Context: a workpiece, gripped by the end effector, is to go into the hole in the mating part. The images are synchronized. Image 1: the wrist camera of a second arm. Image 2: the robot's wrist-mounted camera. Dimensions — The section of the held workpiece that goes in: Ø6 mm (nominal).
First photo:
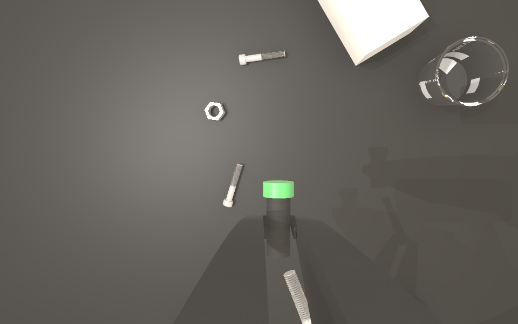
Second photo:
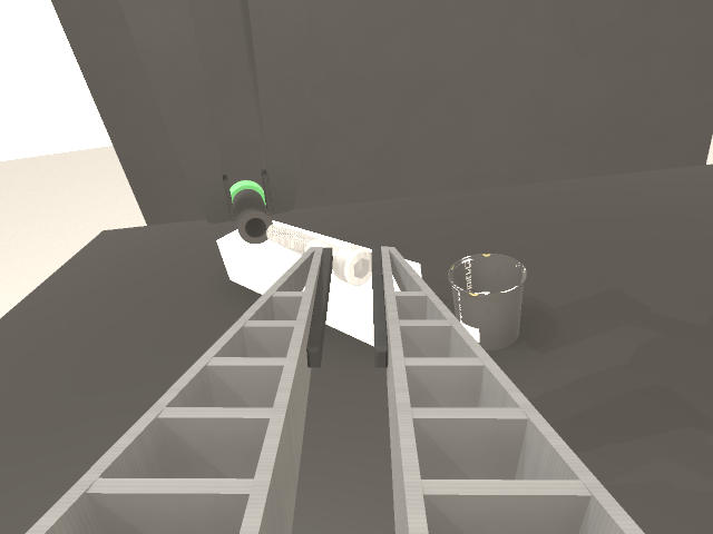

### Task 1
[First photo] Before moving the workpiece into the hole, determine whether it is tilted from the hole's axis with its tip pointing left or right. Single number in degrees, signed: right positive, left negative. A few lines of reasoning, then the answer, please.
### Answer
Tip at (289, 272)
20 mm back along its center line: (305, 313)
If it were straight, that would be at (288, 315)
The difference has a component of 16.3 px right
At about 2.19 px/mm, that's 16.3 / 2.19 = 7.4 mm
Its tail end leans asin(7.4 / 20) = 22° that way, so its tip points left
Answer: -22
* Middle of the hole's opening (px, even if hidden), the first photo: (278, 254)
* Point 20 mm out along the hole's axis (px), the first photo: (278, 297)
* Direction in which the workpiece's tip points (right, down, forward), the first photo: [-0.37, -0.93, 0.03]
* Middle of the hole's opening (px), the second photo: (255, 227)
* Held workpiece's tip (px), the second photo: (274, 232)
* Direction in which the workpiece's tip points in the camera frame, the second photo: [-0.62, -0.26, 0.75]
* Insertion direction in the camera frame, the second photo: [-0.29, -0.40, 0.87]
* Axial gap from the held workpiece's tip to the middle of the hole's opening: 8.4 mm
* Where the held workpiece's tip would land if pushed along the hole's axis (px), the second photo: (271, 223)
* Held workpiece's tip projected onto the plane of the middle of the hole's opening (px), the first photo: (289, 254)
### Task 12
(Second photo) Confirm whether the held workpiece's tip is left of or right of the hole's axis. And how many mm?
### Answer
Right, 5.0 mm
